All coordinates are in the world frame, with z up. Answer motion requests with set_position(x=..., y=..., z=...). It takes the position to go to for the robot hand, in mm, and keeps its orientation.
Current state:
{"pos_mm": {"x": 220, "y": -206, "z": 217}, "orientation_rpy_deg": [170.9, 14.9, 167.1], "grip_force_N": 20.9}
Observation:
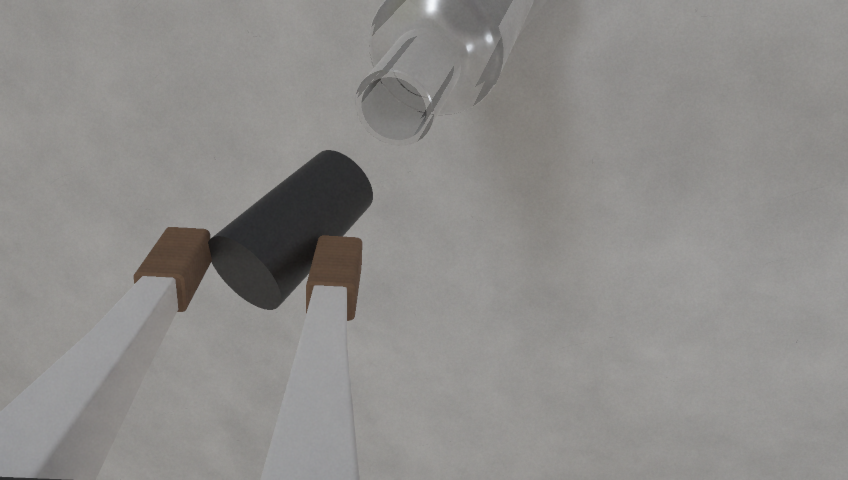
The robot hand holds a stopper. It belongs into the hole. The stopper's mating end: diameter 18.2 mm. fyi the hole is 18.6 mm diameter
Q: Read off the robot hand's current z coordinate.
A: 217
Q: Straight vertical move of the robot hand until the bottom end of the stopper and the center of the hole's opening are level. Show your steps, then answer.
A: Now at {"x": 220, "y": -206, "z": 217}
Move by {"x": 0, "y": 0, "z": -40}
x: 220 + 0 = 220
y: -206 + 0 = -206
z: 217 - 40 = 177
So: set_position(x=220, y=-206, z=177)
